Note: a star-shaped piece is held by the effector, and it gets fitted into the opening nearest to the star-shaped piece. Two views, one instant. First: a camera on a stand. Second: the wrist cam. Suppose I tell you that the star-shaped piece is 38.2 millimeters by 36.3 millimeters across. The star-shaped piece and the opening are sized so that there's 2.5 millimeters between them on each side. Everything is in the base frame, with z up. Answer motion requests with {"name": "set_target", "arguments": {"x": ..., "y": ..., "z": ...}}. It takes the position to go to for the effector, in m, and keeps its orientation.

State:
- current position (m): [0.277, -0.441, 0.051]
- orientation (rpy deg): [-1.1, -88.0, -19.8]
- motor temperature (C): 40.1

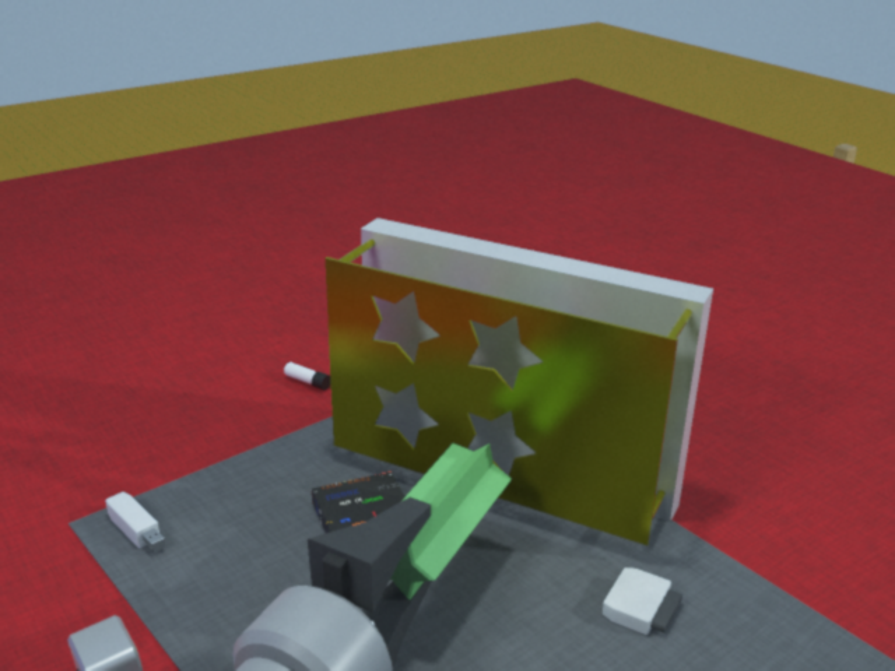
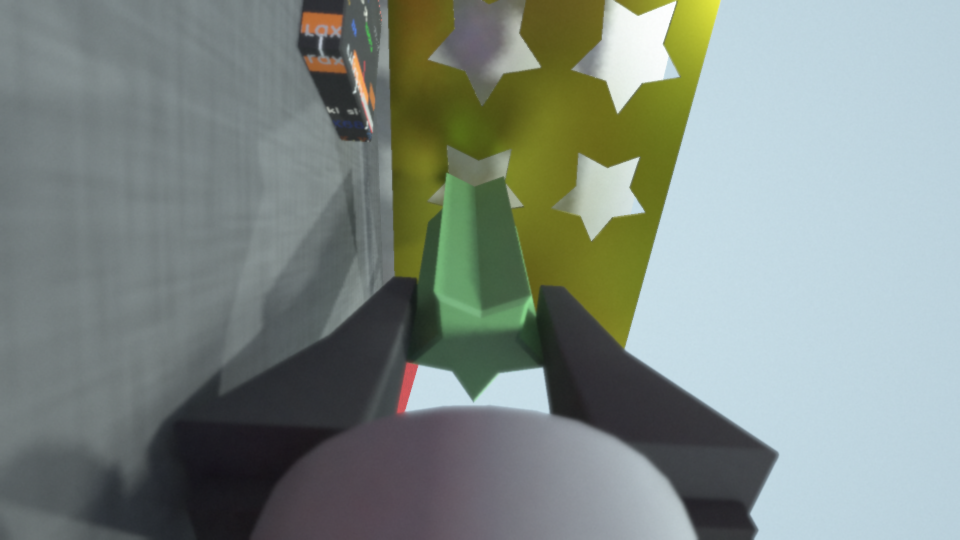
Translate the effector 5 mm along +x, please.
{"name": "set_target", "arguments": {"x": 0.282, "y": -0.441, "z": 0.051}}
